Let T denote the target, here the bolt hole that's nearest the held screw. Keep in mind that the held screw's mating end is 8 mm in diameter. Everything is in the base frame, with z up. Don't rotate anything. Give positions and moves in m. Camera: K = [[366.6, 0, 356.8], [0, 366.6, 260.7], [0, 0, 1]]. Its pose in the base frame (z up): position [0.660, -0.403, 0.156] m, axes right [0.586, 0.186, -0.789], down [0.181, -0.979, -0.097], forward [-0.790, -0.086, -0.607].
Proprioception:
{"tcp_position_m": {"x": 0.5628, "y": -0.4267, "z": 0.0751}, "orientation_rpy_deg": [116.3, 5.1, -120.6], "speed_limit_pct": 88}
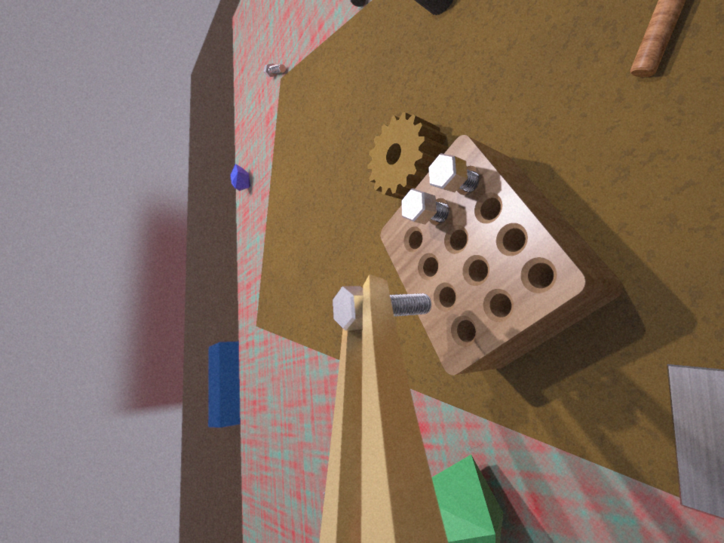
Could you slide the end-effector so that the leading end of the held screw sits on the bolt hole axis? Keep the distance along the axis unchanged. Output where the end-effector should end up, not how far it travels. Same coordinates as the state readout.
{"x": 0.5589, "y": -0.4244, "z": 0.0751}
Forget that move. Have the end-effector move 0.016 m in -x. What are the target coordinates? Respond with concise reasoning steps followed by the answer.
Now at {"x": 0.5628, "y": -0.4267, "z": 0.0751}
Move by {"x": -0.0160, "y": 0.0000, "z": 0.0000}
x: 0.5628 - 0.0160 = 0.5468
y: -0.4267 + 0.0000 = -0.4267
z: 0.0751 + 0.0000 = 0.0751
Answer: {"x": 0.5468, "y": -0.4267, "z": 0.0751}
